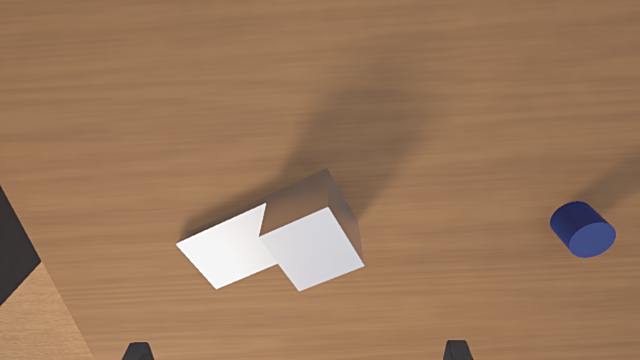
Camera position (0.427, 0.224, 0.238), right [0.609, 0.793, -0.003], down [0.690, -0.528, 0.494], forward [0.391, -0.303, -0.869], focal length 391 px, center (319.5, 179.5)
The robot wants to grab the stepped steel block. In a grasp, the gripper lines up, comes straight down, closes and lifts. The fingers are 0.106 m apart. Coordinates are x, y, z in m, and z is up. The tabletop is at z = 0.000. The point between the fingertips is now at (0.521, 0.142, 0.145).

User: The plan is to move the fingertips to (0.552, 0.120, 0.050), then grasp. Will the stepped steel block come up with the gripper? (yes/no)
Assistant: no
